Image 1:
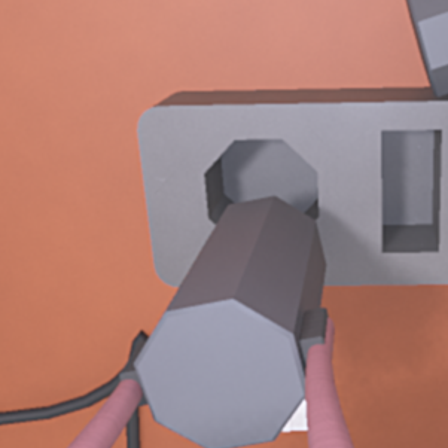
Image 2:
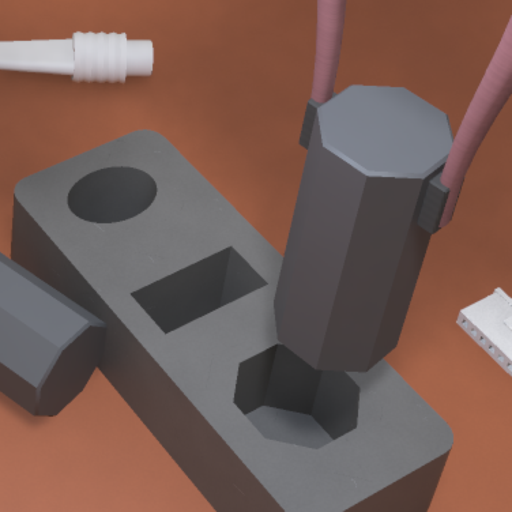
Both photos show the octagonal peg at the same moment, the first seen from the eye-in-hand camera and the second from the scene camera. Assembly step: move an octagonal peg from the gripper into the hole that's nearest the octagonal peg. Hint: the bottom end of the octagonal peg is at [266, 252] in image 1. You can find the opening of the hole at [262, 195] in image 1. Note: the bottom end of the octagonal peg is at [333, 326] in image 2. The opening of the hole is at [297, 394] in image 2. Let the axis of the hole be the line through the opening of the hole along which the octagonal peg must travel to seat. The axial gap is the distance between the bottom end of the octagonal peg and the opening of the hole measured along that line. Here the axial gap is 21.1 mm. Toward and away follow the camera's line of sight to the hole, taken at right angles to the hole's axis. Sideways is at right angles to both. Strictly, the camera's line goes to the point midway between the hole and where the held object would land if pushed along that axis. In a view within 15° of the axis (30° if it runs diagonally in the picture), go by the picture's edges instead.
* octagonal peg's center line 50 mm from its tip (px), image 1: [242, 320]
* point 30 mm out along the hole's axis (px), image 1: [249, 223]
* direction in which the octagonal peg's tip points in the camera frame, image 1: [0.01, -0.38, 0.92]
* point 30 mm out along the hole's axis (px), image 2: [313, 330]
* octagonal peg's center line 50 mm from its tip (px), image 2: [365, 208]
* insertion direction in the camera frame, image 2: [-0.02, 0.74, 0.68]
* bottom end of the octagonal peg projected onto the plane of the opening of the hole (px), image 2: [321, 371]
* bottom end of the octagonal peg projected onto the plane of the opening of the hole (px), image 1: [274, 231]
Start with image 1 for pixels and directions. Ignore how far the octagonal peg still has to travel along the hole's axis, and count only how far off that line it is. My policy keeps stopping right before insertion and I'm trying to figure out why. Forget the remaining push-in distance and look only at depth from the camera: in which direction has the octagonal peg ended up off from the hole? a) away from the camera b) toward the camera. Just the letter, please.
a
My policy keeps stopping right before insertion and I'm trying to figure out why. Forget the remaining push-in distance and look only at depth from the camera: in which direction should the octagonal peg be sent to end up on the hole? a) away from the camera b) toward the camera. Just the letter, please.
b
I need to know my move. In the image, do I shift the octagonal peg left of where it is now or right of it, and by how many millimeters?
Left of it, 8 mm
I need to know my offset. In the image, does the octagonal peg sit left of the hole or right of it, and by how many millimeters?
Right of it, 8 mm
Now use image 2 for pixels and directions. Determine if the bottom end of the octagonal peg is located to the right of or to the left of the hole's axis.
right
